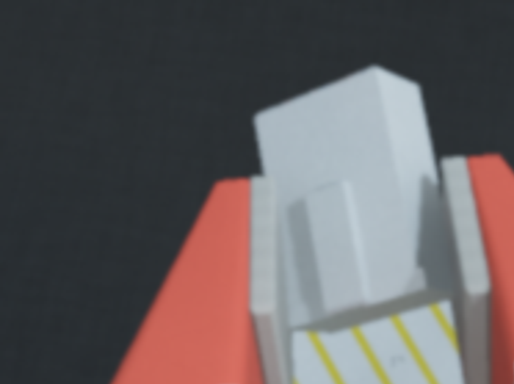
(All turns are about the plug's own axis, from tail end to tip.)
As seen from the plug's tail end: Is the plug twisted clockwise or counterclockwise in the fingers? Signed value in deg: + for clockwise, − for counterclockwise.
-31

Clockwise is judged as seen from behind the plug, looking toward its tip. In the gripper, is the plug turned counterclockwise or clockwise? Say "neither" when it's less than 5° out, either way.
Counterclockwise

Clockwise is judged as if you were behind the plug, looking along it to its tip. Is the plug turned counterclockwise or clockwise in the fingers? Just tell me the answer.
Counterclockwise
